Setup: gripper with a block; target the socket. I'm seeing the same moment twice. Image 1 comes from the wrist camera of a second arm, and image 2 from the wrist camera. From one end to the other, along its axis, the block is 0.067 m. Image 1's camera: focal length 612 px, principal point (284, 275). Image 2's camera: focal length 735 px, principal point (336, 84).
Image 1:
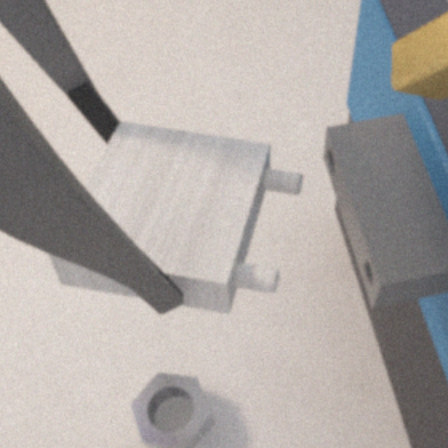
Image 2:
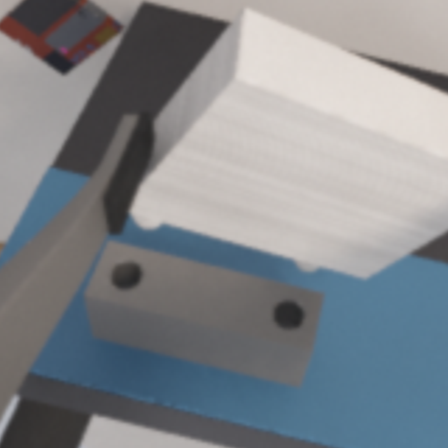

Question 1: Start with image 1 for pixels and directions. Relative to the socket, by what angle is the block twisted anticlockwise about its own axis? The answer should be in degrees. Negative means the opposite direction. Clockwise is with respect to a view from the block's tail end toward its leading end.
11
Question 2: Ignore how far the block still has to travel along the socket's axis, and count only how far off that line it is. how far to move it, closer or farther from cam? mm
closer, 7.7 mm
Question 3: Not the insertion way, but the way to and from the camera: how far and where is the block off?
7.7 mm too far from the camera
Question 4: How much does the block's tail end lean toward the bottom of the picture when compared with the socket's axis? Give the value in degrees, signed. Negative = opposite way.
-20
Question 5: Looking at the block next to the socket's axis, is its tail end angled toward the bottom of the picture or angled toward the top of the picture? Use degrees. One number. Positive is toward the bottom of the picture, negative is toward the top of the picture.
-20
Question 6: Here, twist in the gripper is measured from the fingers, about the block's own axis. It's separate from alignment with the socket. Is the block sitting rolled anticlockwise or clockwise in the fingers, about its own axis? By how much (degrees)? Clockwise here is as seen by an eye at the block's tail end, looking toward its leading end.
1° anticlockwise
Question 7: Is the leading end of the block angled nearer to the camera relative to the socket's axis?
yes
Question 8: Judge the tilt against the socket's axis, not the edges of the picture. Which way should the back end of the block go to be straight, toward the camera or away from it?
Toward the camera, by 13°.
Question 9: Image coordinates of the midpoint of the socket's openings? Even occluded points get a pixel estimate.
(348, 215)
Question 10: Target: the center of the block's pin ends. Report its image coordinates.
(290, 230)
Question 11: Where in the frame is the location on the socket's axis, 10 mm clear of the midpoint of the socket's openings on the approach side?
(317, 221)
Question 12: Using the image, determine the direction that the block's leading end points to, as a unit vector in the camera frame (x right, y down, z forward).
[0.98, 0.17, -0.08]
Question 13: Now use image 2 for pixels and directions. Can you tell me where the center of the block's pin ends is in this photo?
(230, 237)
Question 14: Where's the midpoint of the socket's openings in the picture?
(207, 294)
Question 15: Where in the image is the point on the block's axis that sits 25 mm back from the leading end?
(280, 195)
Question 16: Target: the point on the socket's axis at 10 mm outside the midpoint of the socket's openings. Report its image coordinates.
(208, 276)
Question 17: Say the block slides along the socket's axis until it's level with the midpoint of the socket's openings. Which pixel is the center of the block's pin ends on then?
(226, 271)
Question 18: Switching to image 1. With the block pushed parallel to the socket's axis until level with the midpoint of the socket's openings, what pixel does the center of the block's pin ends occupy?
(343, 219)
